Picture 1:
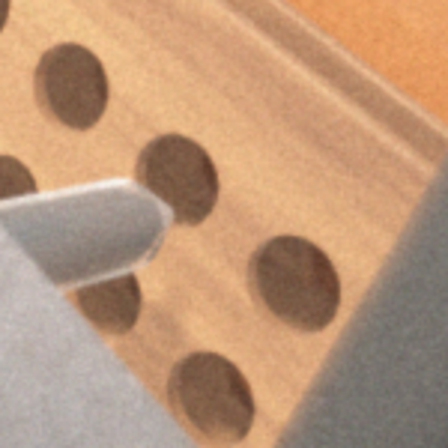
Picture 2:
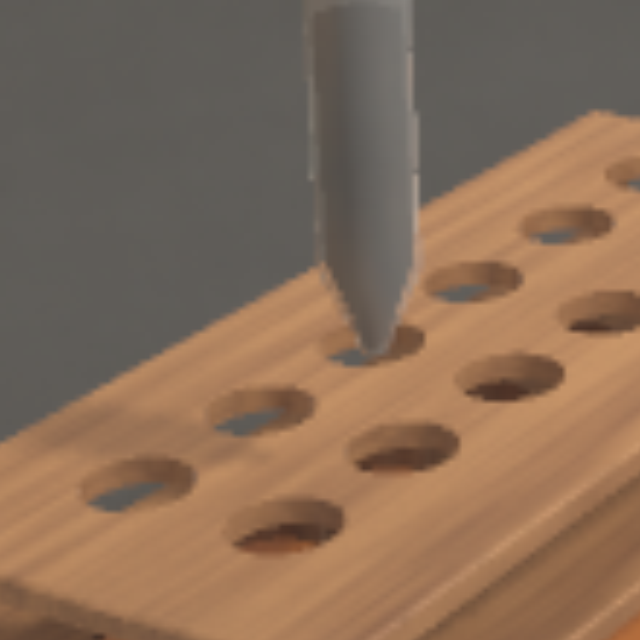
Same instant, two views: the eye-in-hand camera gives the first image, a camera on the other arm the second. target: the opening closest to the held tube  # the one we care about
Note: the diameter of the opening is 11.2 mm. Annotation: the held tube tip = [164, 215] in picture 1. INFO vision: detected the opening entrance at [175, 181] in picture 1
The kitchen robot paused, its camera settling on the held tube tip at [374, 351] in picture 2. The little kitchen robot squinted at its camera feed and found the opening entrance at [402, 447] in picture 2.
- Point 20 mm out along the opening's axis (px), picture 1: [81, 204]
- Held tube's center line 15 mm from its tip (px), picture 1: [89, 233]
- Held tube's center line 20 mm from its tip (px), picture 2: [363, 150]
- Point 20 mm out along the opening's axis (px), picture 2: [388, 254]
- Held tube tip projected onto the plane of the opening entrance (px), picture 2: [383, 476]
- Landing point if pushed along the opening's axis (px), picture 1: [221, 199]
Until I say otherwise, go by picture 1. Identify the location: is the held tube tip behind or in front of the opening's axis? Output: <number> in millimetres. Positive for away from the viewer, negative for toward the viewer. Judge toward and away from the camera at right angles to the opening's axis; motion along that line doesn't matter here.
-5.1
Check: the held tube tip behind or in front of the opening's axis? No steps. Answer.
In front
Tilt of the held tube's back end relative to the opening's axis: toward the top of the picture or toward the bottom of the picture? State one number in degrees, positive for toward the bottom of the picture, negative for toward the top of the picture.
-1
